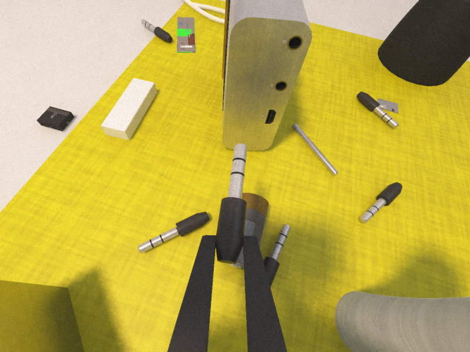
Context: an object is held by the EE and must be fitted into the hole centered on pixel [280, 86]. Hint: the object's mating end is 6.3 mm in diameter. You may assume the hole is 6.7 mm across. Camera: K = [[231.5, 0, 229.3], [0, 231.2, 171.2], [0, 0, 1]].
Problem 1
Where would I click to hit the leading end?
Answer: (241, 145)

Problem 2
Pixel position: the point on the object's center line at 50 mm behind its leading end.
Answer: (228, 249)

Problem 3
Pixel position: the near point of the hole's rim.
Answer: (280, 82)

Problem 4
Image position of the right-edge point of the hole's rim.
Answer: (286, 85)

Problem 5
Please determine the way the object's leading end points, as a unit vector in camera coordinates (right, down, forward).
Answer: [0.12, -0.87, 0.48]

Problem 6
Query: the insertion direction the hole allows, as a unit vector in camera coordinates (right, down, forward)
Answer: [0.01, -0.87, 0.50]

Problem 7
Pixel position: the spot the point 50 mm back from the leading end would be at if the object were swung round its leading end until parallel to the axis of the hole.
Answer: (242, 250)

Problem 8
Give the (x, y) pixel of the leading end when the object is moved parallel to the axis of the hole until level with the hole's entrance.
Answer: (239, 69)

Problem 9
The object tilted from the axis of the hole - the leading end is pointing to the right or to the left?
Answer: right

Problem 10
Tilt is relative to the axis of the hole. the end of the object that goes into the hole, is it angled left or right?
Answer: right

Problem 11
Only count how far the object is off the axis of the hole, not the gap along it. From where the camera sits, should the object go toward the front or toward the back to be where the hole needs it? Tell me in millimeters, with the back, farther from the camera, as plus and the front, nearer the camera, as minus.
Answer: +18 mm

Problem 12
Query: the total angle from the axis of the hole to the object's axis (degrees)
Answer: 7°
